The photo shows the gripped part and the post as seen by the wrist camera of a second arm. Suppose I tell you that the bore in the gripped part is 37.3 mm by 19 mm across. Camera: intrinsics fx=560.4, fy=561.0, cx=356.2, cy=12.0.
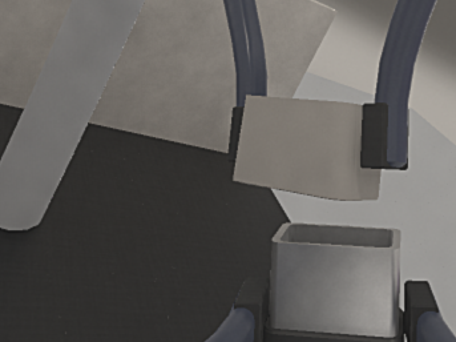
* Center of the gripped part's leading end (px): (304, 189)
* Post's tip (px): (338, 235)
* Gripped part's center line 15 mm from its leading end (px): (310, 137)
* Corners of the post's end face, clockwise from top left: (284, 222), (401, 228), (399, 250), (269, 242)
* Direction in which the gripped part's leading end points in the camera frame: [-0.11, 0.97, -0.22]
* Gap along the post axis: 13 mm
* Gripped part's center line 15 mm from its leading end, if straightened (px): (305, 137)
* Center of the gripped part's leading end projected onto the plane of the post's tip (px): (302, 233)

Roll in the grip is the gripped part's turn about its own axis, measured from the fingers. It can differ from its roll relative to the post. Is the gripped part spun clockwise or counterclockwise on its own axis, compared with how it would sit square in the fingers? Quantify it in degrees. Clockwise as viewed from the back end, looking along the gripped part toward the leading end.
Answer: Counterclockwise, 1°

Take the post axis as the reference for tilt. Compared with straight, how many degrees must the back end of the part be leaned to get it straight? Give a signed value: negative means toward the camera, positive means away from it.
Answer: -9°

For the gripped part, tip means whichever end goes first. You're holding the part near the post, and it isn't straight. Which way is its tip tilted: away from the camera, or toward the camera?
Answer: toward

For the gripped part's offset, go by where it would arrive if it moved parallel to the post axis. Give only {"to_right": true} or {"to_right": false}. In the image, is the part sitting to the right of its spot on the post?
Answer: {"to_right": false}

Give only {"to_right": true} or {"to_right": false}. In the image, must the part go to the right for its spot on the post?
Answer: {"to_right": true}

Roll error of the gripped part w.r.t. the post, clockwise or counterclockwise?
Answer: Clockwise

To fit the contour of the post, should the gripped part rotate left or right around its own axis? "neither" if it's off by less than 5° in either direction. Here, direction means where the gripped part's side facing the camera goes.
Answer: Right

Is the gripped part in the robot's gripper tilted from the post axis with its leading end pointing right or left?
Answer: Left
